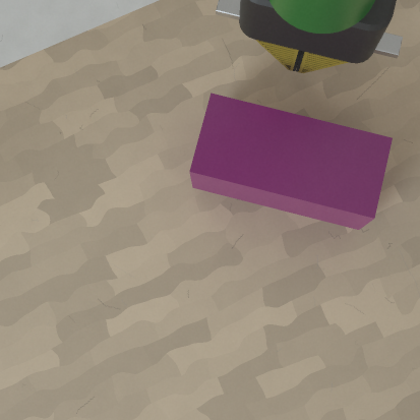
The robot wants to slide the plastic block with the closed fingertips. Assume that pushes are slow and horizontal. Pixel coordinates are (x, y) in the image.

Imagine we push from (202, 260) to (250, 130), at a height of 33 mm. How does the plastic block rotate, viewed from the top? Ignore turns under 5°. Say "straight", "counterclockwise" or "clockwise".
clockwise
